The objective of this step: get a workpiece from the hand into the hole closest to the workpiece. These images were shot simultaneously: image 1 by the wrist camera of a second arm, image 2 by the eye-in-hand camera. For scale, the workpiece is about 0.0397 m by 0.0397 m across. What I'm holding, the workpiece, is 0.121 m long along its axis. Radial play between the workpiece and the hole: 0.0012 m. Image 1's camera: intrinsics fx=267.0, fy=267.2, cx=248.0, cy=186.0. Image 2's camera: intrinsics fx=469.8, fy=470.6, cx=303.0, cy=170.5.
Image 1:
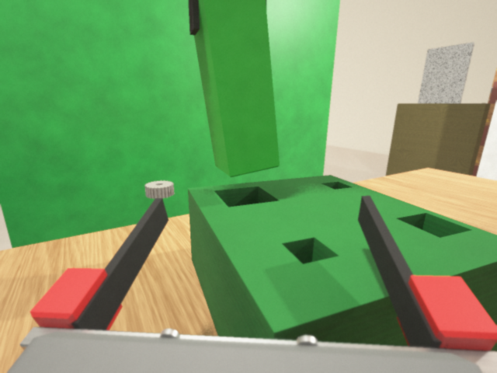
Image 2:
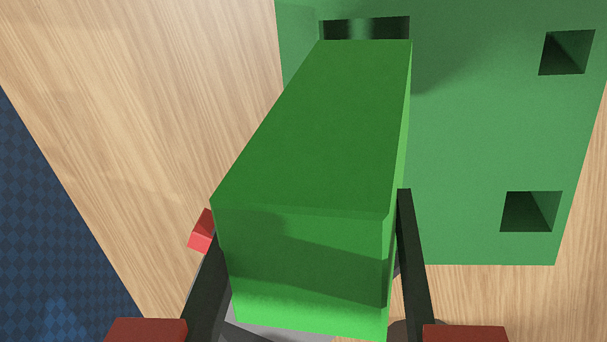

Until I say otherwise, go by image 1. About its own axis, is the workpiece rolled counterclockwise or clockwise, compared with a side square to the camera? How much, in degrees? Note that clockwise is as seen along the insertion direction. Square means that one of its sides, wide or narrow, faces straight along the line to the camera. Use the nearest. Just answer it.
Counterclockwise, 19°
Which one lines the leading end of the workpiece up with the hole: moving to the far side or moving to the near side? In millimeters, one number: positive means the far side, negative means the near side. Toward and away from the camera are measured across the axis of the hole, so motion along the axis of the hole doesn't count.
1.0
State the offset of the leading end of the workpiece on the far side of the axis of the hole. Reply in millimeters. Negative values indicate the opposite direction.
-1.0
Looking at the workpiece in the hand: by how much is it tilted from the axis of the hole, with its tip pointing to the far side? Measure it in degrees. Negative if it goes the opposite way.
2
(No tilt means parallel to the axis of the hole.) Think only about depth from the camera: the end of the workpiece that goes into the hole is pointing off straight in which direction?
Away from the camera
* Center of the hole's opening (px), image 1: [245, 195]
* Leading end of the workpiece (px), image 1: [246, 167]
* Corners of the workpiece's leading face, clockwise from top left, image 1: [217, 167], [258, 158], [277, 166], [231, 177]
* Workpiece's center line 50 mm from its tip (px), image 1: [237, 101]
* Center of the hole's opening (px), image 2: [364, 62]
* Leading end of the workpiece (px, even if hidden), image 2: [364, 83]
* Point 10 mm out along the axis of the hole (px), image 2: [364, 69]
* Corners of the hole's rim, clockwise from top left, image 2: [318, 20], [409, 15], [406, 100], [323, 103]
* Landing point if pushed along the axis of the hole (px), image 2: [364, 64]
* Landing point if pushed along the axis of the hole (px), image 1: [245, 195]
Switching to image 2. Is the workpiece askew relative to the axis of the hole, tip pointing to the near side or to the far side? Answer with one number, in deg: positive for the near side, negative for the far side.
-1
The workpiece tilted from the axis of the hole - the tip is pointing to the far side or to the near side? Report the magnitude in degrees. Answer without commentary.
Far side, 1°
